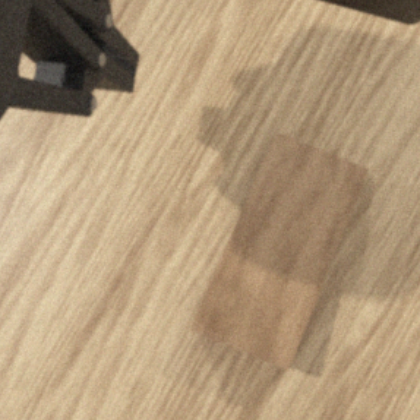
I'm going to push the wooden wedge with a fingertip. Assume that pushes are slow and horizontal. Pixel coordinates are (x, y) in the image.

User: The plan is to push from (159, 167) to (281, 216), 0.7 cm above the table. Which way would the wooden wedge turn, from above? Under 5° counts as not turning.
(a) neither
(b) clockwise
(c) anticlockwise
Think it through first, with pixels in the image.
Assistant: In the image, it goes mostly right.
The center of mass is at (272, 273).
The push's line passes above the center of mass.
Pushing right, above the center of mass, turns it clockwise.
Answer: b
